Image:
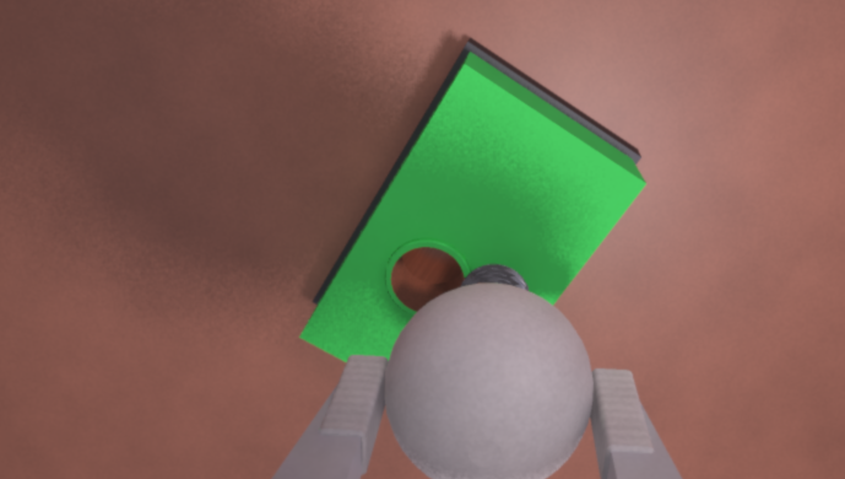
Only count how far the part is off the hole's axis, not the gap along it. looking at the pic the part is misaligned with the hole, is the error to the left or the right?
to the right
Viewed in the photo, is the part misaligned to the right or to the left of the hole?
Right
